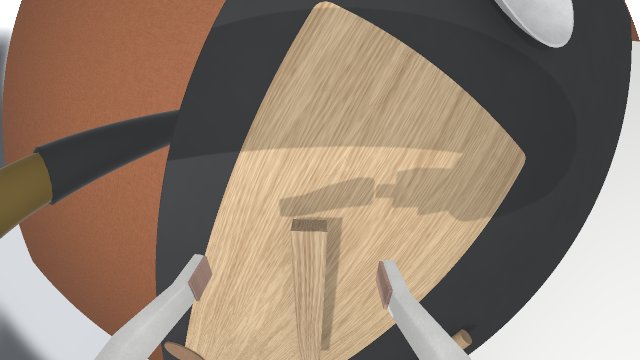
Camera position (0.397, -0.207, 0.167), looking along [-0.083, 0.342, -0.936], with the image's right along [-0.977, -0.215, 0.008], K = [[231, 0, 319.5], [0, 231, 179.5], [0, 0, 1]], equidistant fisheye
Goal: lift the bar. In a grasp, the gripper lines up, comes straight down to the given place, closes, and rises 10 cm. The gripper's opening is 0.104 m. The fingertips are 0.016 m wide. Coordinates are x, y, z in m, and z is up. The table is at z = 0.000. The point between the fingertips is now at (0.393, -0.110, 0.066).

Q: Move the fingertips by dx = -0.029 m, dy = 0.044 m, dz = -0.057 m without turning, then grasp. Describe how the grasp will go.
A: It's held firmly, and lifts cleanly.
